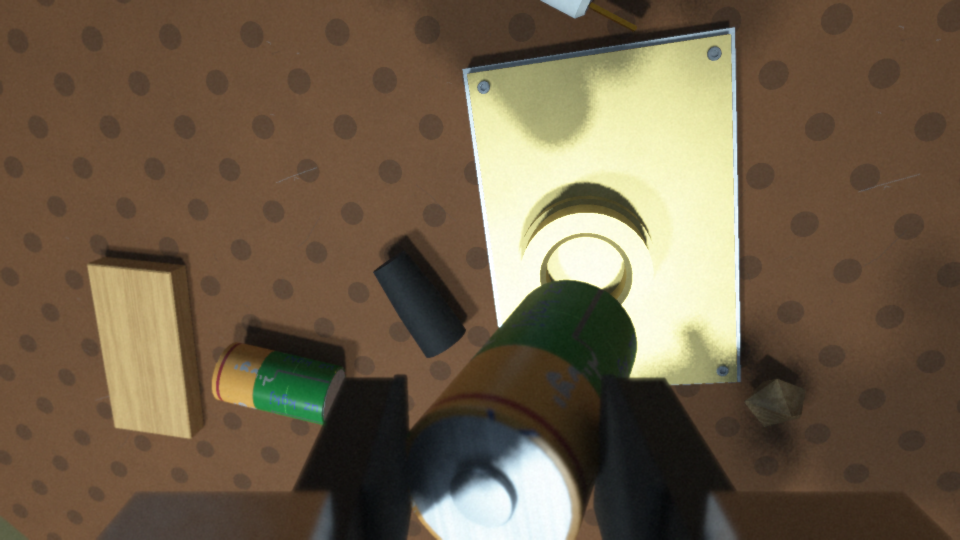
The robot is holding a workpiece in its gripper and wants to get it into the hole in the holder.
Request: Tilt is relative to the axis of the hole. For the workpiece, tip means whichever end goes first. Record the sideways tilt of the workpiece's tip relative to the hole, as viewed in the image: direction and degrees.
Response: Right, 13°

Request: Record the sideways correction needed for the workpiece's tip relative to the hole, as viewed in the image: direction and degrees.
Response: Left, 13°

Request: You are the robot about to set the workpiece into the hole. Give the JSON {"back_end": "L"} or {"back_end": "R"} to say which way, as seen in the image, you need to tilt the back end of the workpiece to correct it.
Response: {"back_end": "R"}

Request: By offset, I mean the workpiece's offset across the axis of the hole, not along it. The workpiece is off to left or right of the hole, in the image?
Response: Left

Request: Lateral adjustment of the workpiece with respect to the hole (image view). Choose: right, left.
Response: Right

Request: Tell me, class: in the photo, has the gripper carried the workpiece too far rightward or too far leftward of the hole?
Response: It has carried it too far leftward.

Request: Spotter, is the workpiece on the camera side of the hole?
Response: Yes

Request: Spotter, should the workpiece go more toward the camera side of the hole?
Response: No
